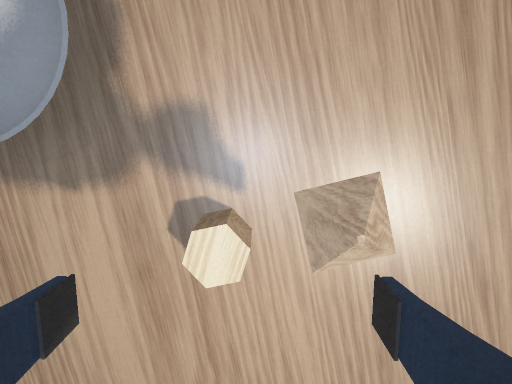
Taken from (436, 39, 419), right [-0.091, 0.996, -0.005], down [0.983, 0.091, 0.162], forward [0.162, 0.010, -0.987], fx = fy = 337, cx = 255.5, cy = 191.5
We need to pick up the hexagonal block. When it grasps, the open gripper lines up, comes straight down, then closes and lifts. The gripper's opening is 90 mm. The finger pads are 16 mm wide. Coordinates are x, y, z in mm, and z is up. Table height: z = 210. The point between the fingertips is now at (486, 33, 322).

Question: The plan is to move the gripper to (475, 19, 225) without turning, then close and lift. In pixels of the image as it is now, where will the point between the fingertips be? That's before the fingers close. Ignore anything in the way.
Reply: (217, 200)

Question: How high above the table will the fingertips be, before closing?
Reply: 15 mm

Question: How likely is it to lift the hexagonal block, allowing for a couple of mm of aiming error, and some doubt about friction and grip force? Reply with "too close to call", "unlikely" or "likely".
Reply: unlikely
